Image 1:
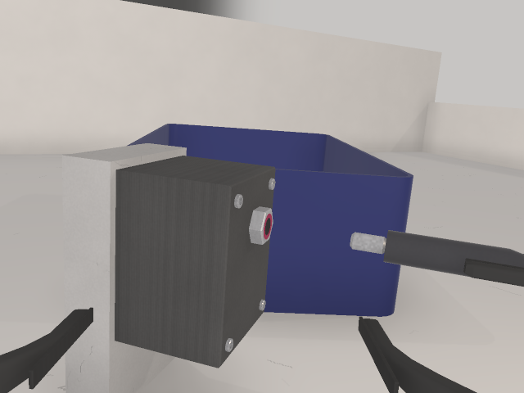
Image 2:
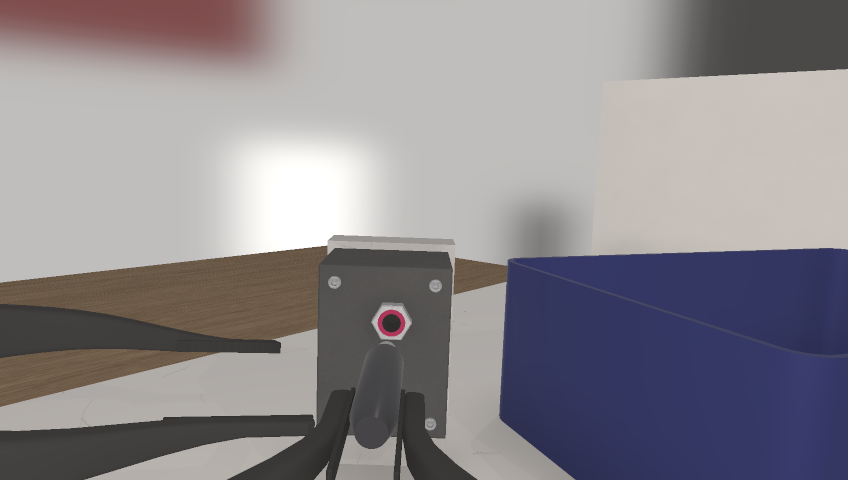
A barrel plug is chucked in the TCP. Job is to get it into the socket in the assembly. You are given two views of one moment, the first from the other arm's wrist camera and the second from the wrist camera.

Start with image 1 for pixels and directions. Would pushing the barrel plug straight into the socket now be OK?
Yes. It's lined up and straight, so slide it straight in.
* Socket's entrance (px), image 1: (267, 226)
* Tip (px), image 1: (351, 240)
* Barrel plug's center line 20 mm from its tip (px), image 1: (415, 250)
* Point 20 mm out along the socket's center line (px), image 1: (325, 236)
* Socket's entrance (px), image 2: (391, 323)
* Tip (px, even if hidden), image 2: (386, 349)
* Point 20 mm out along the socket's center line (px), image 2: (388, 341)
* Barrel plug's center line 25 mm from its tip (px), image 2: (380, 381)
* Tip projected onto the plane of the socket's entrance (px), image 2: (391, 323)
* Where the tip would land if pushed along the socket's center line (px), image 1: (267, 226)
